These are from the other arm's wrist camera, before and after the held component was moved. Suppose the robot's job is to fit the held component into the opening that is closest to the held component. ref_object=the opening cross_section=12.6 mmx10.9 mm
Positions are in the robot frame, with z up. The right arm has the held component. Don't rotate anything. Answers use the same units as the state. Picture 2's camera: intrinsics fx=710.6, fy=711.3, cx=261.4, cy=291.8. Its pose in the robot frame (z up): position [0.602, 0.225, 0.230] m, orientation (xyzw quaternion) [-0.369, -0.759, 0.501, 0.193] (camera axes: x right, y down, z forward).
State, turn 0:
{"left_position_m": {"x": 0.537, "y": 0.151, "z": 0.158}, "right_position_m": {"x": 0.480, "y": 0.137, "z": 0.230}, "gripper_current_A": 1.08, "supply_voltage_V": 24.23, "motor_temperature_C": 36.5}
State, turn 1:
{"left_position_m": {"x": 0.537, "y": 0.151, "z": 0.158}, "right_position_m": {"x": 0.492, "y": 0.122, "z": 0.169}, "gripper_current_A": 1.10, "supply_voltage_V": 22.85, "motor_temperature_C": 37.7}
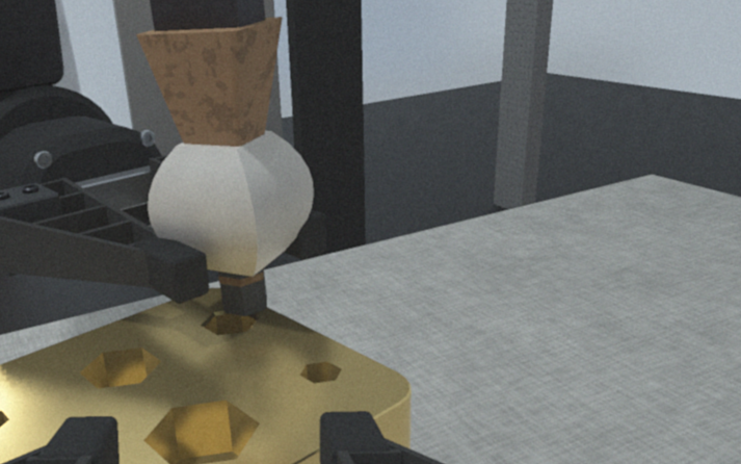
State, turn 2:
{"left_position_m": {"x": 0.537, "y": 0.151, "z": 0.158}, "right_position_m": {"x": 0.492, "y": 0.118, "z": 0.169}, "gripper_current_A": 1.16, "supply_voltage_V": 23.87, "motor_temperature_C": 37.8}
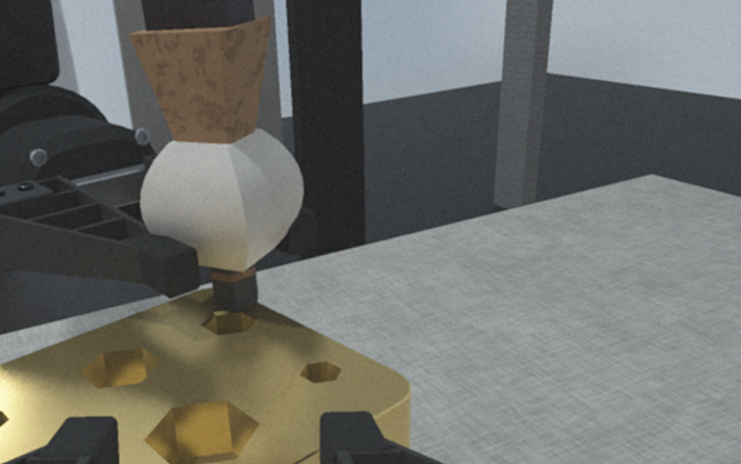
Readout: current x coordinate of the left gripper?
0.537 m
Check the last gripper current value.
1.16 A
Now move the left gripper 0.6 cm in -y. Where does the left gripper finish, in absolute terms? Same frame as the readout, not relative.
{"x": 0.537, "y": 0.145, "z": 0.158}
